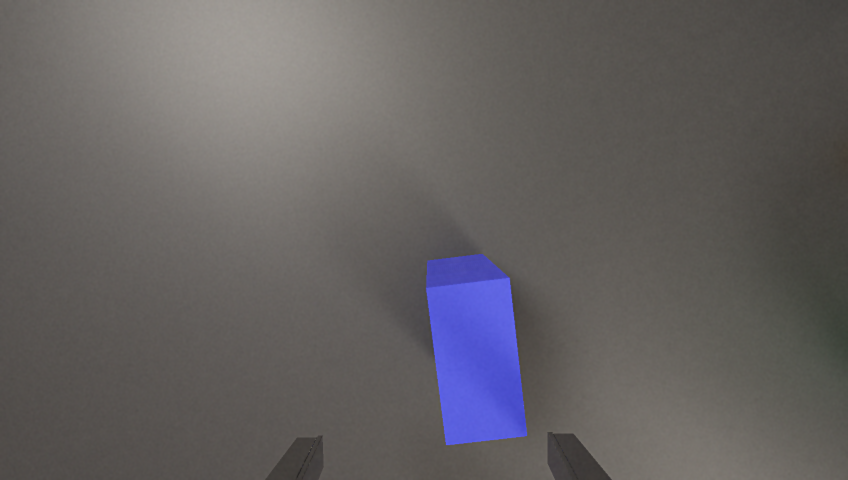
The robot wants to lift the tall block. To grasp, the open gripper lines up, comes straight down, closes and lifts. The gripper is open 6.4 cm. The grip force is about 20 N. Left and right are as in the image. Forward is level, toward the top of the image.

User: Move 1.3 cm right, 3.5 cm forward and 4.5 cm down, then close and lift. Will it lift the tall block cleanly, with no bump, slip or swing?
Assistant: Yes
